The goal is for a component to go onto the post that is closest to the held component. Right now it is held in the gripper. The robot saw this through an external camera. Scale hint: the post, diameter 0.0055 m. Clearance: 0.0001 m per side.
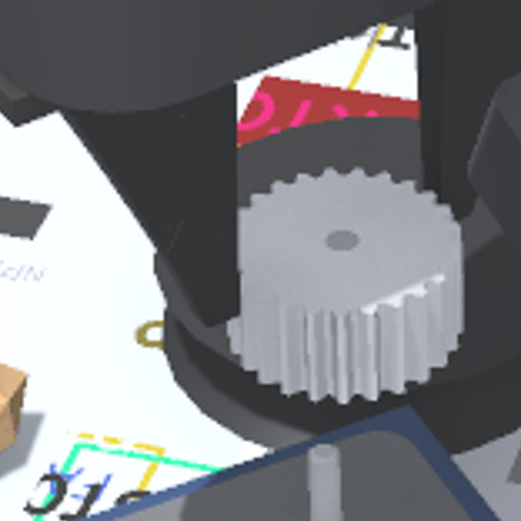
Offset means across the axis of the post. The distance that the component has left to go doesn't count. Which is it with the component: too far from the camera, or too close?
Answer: Too far from the camera, 3.5 mm.
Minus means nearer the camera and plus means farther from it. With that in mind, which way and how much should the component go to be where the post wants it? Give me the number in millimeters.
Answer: -3.5 mm
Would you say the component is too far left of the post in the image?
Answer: No
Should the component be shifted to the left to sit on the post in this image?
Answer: Yes
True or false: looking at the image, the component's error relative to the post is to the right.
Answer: True
